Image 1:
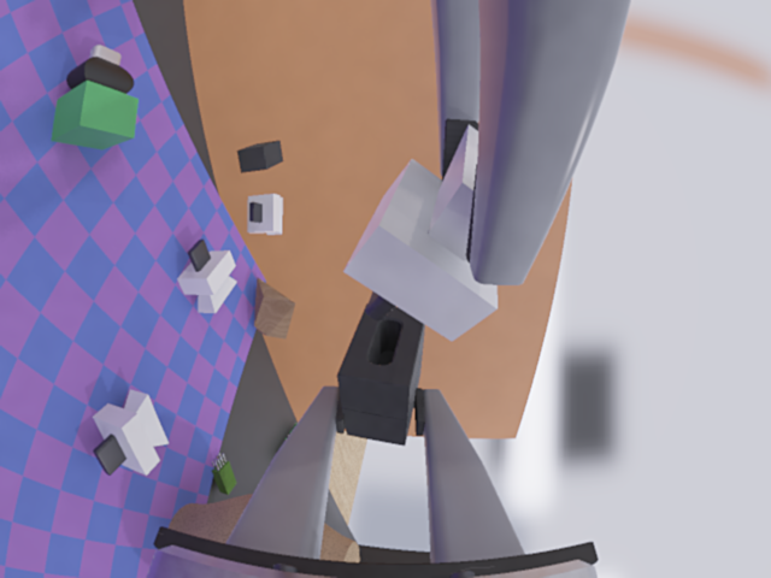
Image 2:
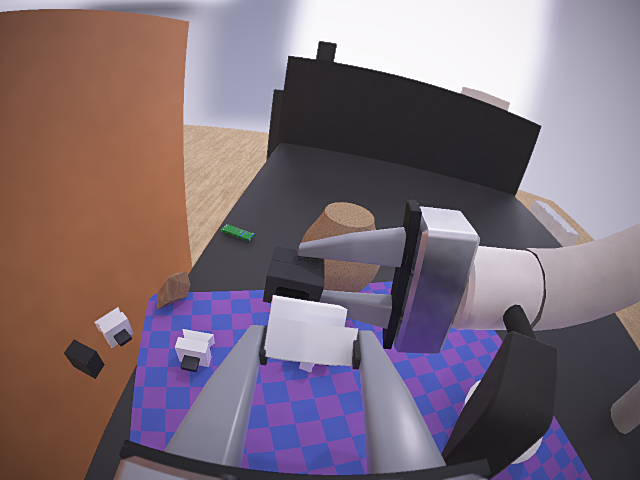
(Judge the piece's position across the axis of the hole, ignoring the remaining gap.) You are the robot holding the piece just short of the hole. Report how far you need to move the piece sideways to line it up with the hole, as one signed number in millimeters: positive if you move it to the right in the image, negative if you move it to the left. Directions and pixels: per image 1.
+1.3 mm
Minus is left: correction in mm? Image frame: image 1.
1.3 mm
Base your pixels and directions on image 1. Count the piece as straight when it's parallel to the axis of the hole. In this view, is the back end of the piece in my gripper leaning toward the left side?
No
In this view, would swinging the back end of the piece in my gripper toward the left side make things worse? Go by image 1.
No
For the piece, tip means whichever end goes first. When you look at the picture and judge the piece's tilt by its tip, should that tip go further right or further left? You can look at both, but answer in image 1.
The tip should go further right.
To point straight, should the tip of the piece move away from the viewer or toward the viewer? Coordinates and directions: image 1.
toward
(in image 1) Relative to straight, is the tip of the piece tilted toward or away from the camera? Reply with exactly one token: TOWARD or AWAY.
AWAY
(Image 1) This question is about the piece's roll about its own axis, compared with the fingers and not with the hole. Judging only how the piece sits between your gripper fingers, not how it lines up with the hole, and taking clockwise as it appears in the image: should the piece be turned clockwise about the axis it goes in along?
No
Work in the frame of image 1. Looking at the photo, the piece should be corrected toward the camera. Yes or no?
No
